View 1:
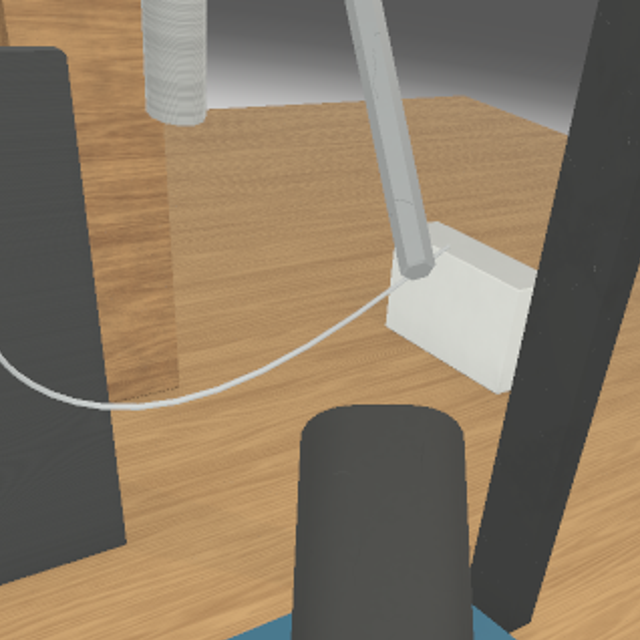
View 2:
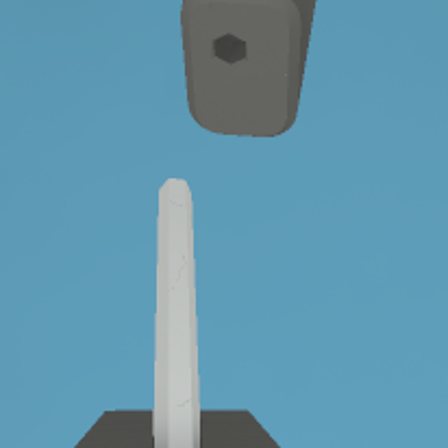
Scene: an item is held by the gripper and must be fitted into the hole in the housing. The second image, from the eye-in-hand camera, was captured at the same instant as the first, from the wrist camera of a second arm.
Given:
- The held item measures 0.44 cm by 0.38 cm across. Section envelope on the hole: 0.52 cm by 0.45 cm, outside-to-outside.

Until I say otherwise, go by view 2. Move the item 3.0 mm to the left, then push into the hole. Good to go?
Not yet. That move goes the wrong way. Swing the item's rear end 6° to the left and 24° further from the camera, pivoting on its tip. Roll it 19° clockwise, as seen from its rear end. Shift the item 3.0 mm to the right. Then push it straight in.
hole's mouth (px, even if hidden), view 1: (395, 456)
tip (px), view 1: (418, 271)
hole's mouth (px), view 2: (229, 50)
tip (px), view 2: (175, 191)
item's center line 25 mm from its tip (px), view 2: (176, 289)
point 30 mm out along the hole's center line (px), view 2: (194, 209)
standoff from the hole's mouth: 27.7 mm
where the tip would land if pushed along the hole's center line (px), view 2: (209, 47)
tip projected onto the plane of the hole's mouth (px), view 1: (422, 453)

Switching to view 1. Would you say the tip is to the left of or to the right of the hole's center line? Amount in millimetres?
3.0 mm right

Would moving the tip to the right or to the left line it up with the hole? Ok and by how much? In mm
3.0 mm left
